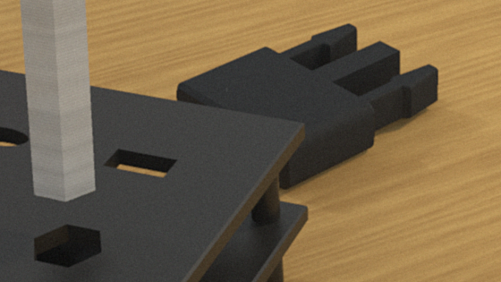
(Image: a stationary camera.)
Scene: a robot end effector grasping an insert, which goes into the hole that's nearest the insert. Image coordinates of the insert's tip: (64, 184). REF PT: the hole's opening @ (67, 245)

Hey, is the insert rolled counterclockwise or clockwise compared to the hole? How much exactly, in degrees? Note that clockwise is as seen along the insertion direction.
1° counterclockwise
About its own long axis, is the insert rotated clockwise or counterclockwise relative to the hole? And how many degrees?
1° counterclockwise
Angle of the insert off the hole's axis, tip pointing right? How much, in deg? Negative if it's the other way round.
-3
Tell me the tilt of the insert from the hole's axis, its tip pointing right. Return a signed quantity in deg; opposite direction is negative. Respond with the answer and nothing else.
-3
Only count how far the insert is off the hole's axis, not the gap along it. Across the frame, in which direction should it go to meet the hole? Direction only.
left
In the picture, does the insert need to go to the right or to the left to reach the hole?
It needs to go to the left.
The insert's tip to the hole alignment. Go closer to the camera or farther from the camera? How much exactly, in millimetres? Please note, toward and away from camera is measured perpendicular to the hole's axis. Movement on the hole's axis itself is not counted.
4.5 mm closer
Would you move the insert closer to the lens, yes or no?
Yes
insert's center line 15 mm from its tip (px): (58, 96)
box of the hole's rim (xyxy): [33, 224, 101, 266]
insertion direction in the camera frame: [0.00, 0.86, 0.51]
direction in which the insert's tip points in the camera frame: [-0.05, 0.88, 0.48]
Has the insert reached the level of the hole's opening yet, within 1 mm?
no
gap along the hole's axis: 7.8 mm
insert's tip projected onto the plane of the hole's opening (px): (70, 227)
